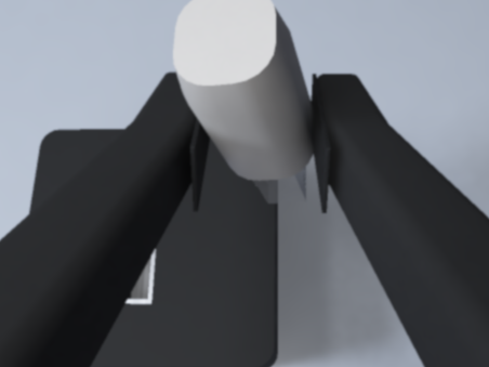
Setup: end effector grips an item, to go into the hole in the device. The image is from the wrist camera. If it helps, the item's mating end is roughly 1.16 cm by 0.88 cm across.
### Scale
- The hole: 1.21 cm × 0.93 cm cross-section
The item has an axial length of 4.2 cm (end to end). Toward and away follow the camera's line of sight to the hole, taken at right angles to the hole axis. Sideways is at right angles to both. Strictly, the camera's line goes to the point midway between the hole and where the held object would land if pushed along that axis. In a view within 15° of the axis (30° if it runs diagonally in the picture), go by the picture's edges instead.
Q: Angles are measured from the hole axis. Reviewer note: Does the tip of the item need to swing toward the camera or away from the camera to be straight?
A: The tip needs to swing 8° away from the camera.
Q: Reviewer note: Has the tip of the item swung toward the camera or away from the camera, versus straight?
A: The tip has swung 8° toward the camera.
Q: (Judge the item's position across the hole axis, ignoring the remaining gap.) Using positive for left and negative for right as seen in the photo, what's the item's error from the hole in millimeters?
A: -32.8 mm
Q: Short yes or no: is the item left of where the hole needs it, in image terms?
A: No
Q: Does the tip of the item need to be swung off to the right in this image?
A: No.
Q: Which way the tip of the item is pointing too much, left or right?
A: It points too much to the right.
